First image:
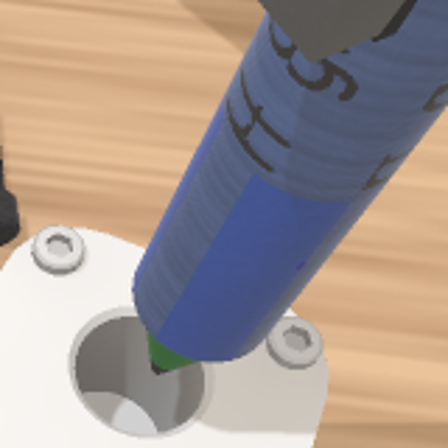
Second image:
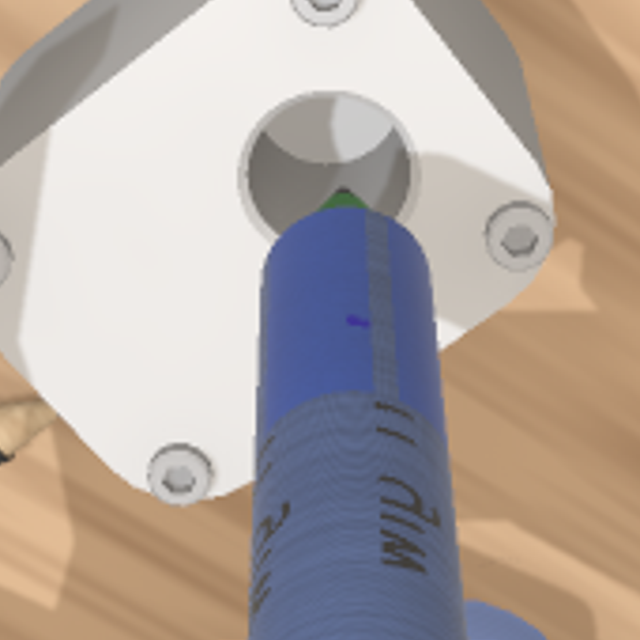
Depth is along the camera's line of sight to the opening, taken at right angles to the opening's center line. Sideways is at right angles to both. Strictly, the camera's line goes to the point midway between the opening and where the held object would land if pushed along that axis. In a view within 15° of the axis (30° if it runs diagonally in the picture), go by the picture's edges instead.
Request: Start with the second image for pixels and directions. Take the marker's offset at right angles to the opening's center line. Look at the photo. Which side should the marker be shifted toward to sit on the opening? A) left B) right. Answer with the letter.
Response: A
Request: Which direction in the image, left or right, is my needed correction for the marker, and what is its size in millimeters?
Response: Left, 1 mm
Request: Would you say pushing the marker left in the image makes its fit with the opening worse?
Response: No
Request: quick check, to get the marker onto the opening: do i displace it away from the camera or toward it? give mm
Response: toward the camera, 1 mm
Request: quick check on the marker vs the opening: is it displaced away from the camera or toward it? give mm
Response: away from the camera, 1 mm
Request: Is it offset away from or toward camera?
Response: Away
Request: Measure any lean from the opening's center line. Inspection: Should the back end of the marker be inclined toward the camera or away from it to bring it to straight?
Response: The back end should be inclined 2° toward the camera.
